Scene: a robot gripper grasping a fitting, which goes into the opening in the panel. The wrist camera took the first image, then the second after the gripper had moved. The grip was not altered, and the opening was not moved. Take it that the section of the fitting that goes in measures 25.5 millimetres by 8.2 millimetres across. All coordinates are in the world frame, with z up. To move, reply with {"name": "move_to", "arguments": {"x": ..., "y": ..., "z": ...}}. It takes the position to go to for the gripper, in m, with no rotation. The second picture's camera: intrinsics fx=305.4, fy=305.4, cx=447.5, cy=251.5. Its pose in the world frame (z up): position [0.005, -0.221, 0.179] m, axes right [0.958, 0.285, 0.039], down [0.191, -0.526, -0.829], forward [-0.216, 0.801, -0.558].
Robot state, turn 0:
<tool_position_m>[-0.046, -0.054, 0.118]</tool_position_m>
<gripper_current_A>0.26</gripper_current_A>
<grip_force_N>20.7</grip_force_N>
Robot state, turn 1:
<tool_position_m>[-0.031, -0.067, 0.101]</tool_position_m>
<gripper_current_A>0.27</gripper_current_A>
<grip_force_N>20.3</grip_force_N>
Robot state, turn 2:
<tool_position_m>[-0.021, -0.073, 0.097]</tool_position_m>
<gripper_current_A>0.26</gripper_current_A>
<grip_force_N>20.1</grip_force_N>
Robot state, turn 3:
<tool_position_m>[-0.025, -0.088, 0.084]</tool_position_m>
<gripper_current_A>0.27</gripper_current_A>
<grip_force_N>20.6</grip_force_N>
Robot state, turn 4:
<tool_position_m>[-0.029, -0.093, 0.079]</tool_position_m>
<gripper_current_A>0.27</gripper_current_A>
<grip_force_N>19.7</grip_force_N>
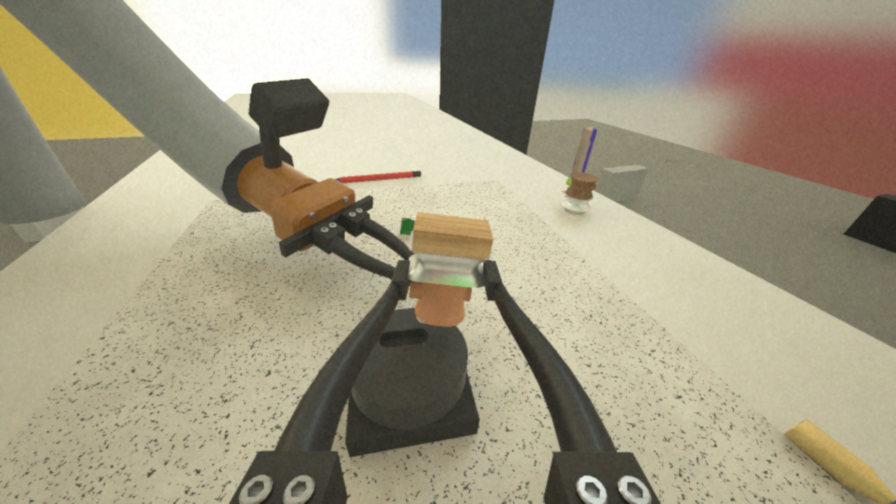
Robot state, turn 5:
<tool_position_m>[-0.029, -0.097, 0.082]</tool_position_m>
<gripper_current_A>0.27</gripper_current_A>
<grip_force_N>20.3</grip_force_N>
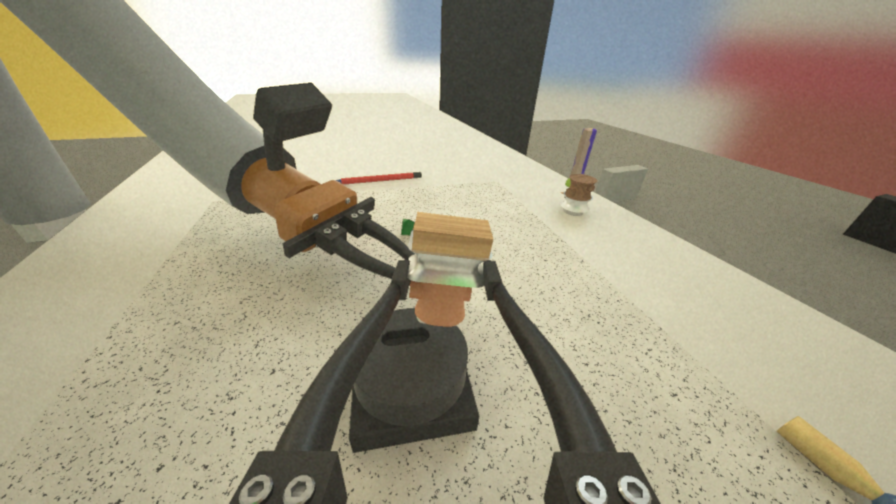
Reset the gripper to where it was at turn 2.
{"name": "move_to", "arguments": {"x": -0.021, "y": -0.073, "z": 0.097}}
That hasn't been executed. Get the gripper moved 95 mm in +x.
{"name": "move_to", "arguments": {"x": 0.066, "y": -0.097, "z": 0.082}}
